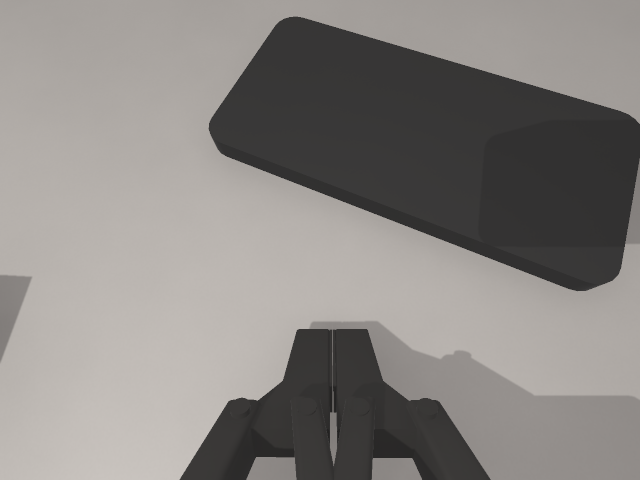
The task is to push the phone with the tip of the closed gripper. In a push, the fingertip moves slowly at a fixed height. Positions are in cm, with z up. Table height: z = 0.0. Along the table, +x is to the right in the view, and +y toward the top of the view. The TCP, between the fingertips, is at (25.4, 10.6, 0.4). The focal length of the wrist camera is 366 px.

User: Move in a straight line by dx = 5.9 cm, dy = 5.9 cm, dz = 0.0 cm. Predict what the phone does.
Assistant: It slides, and turns counterclockwise by about 25° (seen from above).

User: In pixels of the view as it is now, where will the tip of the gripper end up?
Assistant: (491, 174)

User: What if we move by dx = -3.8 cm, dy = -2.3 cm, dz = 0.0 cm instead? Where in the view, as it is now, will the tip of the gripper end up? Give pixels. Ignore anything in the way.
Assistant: (201, 425)

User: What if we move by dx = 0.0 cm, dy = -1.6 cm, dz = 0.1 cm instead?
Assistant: (332, 398)
